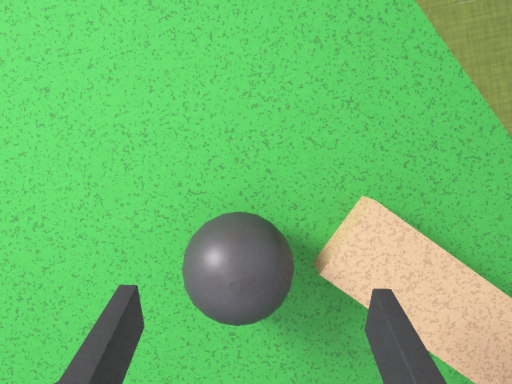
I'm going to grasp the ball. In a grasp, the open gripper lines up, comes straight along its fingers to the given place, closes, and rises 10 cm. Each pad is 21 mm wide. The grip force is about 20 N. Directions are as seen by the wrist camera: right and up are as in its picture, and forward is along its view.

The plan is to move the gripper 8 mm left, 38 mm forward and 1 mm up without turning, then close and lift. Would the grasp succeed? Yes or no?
Yes

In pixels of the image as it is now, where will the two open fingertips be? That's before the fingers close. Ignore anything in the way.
(151, 278) and (327, 280)

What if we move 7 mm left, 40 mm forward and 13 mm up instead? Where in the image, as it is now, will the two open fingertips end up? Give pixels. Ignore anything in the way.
(153, 253) and (327, 256)

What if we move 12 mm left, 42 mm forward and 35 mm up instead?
(146, 210) and (318, 212)

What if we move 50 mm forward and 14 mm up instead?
(173, 248) and (336, 250)

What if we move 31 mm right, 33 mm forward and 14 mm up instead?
(229, 255) and (410, 258)

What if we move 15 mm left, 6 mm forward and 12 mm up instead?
(108, 272) and (324, 275)
